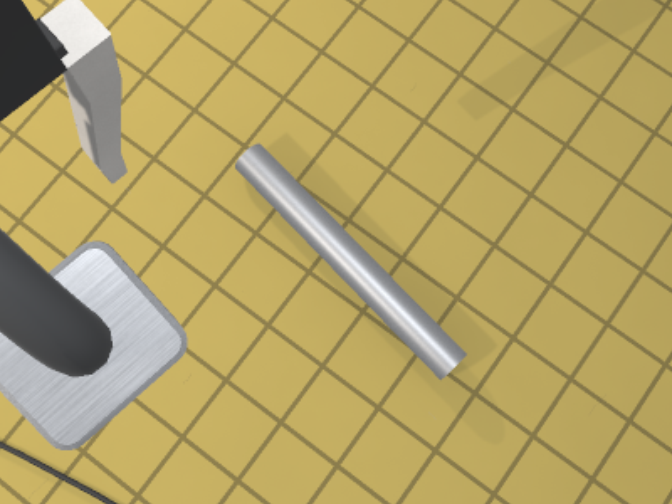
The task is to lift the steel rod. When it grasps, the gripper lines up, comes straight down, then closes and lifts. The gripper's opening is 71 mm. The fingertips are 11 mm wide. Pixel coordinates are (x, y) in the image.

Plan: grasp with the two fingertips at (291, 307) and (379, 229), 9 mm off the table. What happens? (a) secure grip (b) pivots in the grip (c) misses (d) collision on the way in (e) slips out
a
